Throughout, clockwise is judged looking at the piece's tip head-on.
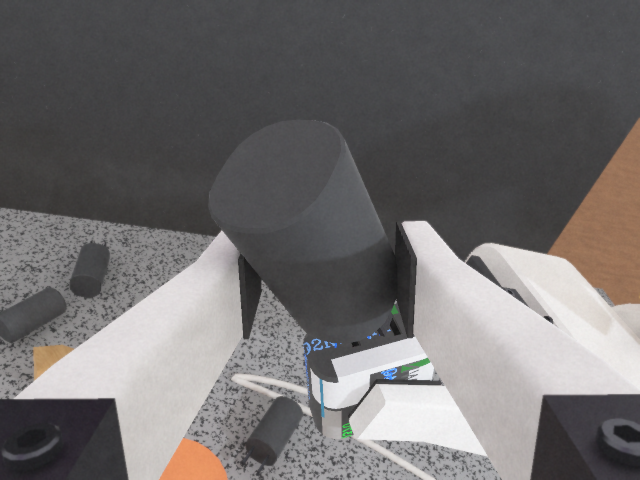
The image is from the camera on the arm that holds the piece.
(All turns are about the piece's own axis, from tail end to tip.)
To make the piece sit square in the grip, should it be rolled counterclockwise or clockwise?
Clockwise
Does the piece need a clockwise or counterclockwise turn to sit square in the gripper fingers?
Clockwise
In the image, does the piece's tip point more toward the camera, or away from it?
Away
